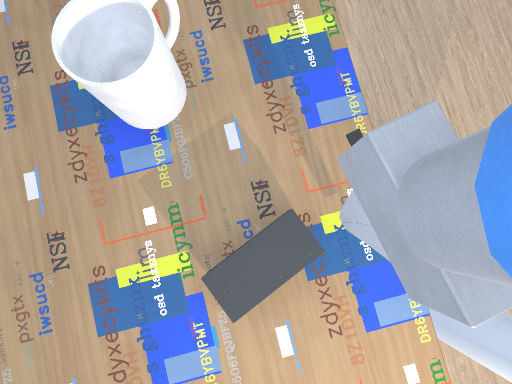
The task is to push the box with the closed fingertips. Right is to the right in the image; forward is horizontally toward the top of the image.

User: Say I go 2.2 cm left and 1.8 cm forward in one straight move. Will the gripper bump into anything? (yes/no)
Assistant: no
